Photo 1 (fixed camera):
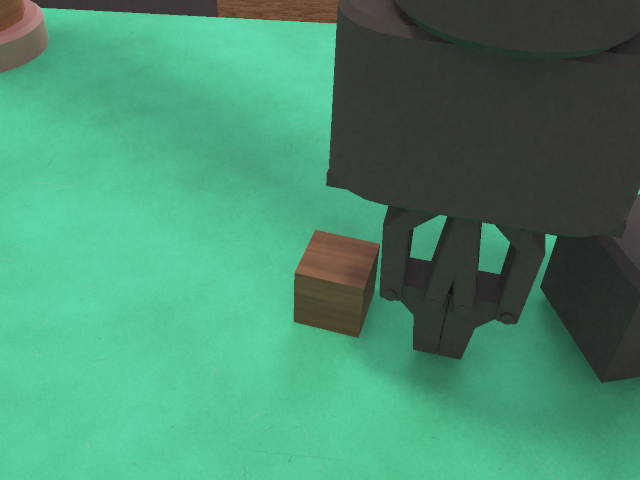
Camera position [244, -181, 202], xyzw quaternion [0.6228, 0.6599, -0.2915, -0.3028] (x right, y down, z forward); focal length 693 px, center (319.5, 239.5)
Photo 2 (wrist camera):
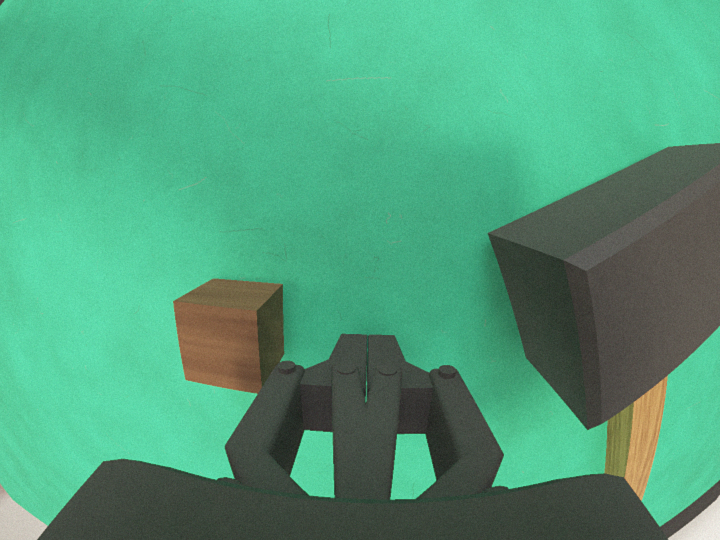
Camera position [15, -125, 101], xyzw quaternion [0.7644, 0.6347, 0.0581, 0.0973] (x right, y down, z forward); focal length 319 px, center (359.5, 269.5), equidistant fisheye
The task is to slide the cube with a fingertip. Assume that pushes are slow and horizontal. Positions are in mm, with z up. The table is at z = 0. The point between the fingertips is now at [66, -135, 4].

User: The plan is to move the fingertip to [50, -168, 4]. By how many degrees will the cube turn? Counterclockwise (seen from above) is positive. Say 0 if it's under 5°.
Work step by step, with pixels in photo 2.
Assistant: The push goes from [367, 354] to [265, 327].
In photo 2, it goes mostly left.
The center of mass is at [233, 331]. Projected to the push's height, it's at [243, 321].
The push's line passes through the center of mass.
Pushing left, through the center of mass, slides it with almost no turn.
Answer: 0
